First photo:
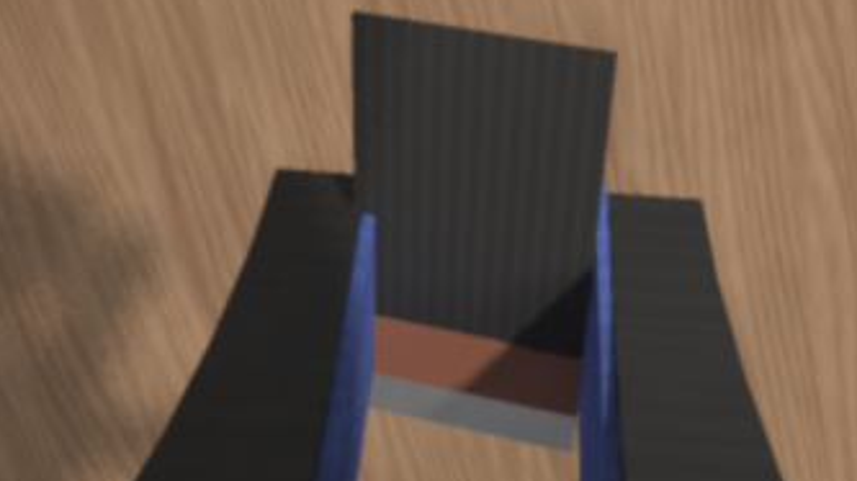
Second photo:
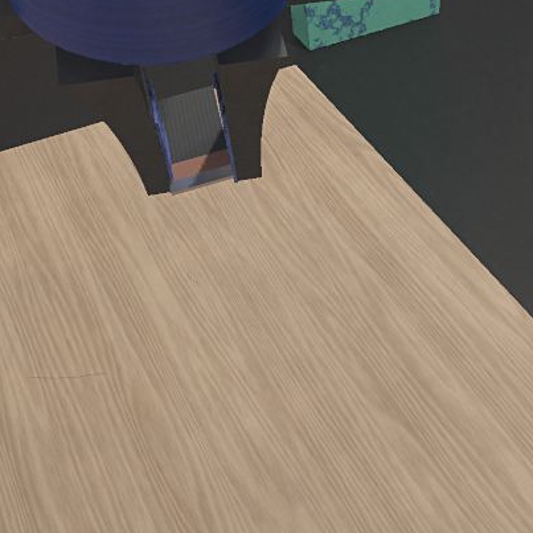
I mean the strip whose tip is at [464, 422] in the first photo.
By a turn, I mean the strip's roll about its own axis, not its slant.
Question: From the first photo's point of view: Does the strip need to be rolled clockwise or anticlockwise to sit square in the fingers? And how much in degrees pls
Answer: 9° anticlockwise
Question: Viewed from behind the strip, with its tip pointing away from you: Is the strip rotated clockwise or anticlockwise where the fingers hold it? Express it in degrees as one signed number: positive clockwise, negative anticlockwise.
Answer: 9
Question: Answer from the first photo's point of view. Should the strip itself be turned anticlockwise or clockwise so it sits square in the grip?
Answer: anticlockwise
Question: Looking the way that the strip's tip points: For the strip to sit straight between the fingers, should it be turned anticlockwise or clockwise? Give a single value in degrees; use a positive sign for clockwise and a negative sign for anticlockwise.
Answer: -9
